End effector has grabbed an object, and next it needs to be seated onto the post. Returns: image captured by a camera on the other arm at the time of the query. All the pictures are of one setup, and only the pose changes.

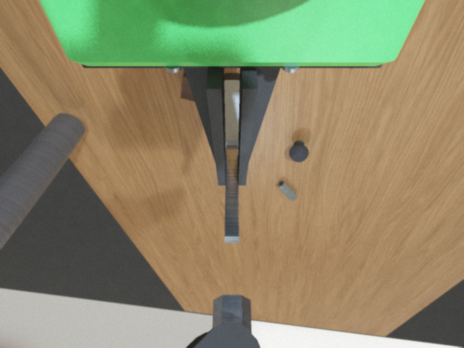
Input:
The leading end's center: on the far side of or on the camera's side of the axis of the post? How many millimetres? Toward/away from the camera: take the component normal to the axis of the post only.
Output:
0 mm
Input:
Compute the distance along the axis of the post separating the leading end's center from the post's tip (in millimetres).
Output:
25 mm

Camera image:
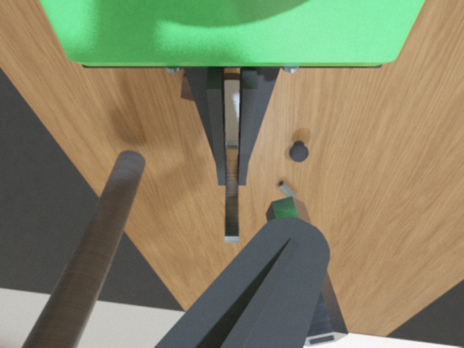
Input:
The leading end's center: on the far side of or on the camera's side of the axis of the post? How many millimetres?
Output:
Camera's side, 27 mm
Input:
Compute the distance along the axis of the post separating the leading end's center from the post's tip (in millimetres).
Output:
1 mm

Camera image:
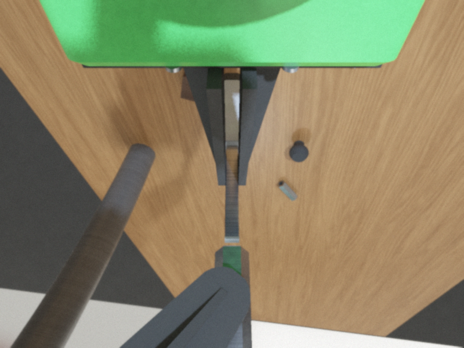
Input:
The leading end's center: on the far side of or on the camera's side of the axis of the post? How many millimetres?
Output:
0 mm
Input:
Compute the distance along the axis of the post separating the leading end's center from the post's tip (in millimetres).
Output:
6 mm
